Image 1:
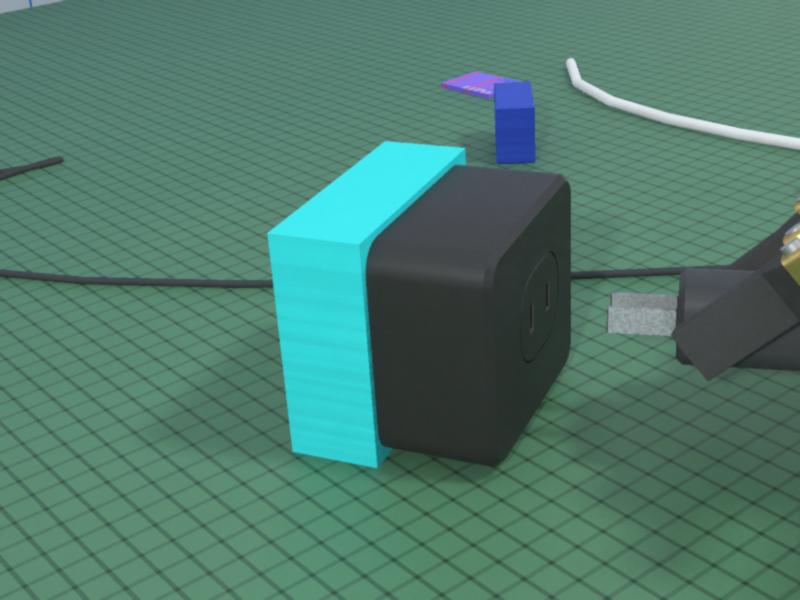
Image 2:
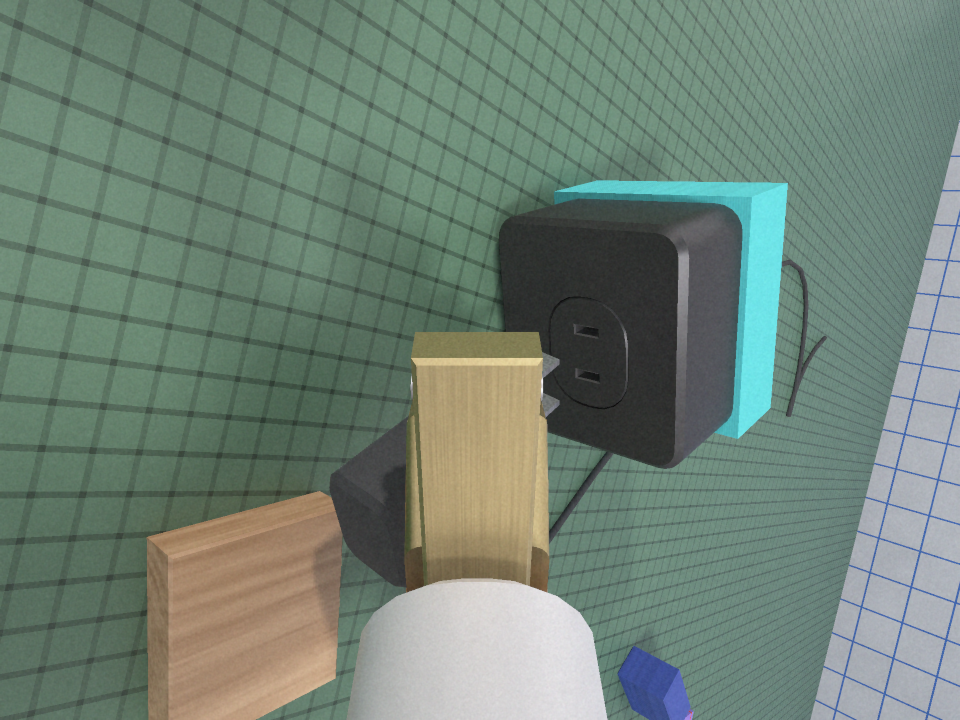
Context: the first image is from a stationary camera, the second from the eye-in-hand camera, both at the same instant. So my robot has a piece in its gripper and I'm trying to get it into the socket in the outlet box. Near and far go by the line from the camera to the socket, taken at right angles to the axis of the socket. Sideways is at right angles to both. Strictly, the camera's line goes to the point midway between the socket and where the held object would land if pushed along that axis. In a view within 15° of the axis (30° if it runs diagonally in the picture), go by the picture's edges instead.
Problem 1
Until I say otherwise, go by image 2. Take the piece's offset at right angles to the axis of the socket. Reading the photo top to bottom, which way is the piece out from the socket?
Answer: Toward the bottom

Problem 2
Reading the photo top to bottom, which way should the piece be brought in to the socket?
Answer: Toward the top

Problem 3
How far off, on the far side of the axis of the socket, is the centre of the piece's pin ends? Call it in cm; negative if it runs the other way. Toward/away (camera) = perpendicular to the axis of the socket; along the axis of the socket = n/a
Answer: -0.09

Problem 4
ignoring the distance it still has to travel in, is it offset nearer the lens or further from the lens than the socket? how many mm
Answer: nearer the lens, 0.9 mm

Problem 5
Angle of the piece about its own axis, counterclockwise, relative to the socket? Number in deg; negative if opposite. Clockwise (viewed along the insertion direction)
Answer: -11

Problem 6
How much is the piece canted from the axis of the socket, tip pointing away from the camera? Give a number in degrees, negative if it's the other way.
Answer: -6

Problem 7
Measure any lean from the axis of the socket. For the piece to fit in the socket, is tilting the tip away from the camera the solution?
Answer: Yes
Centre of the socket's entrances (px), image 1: (540, 306)
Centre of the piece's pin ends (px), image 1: (608, 312)
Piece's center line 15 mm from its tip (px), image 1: (670, 315)
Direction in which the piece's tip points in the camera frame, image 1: [-0.97, -0.05, 0.22]
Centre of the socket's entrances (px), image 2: (586, 353)
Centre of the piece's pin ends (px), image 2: (549, 377)
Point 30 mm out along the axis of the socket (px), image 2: (514, 393)
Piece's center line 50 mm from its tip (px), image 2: (405, 501)
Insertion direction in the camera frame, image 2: [0.68, -0.32, 0.66]
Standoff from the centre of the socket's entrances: 1.77 cm
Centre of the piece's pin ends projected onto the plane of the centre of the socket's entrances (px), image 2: (590, 354)
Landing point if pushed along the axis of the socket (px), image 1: (540, 302)
